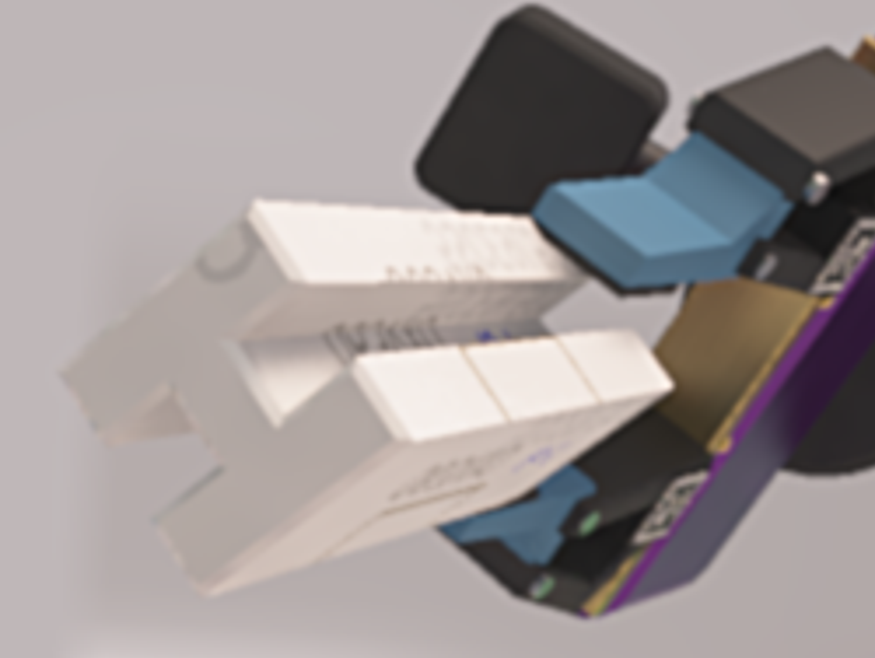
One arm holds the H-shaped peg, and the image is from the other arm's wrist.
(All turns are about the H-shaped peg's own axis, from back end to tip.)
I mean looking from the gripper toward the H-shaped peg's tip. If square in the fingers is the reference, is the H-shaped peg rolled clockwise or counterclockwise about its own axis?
counterclockwise

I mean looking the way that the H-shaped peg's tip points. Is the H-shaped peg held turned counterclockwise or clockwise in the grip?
counterclockwise

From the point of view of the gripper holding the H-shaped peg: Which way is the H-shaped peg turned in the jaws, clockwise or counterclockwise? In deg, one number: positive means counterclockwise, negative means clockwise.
19.1
